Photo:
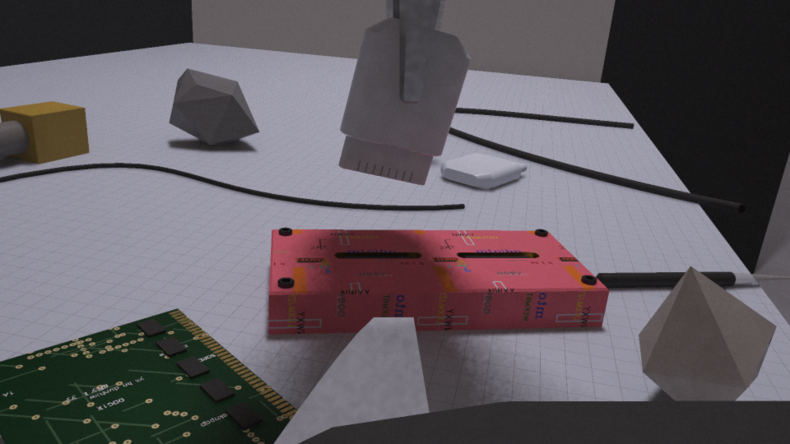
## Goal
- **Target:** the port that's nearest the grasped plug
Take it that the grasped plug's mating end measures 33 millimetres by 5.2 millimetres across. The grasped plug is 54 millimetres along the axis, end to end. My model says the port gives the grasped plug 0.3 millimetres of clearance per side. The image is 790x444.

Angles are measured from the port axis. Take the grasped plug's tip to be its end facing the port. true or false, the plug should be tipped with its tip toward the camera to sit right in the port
false
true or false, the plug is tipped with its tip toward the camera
true
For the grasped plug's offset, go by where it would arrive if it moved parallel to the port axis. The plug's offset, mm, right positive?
-1 mm
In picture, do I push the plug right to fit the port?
Yes
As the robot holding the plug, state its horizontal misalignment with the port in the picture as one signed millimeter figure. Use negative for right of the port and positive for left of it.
+1 mm
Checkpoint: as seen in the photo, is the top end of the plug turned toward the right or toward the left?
right
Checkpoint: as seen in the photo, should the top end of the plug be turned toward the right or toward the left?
left
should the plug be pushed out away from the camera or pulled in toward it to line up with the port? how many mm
pulled in toward the camera, 3 mm
